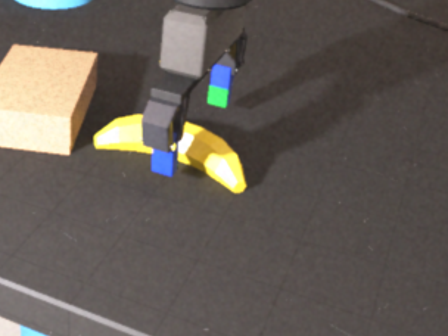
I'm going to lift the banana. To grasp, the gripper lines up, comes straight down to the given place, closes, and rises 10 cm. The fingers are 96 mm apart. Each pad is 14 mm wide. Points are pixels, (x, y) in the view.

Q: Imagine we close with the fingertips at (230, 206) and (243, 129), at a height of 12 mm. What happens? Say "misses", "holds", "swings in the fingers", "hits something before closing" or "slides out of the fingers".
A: slides out of the fingers
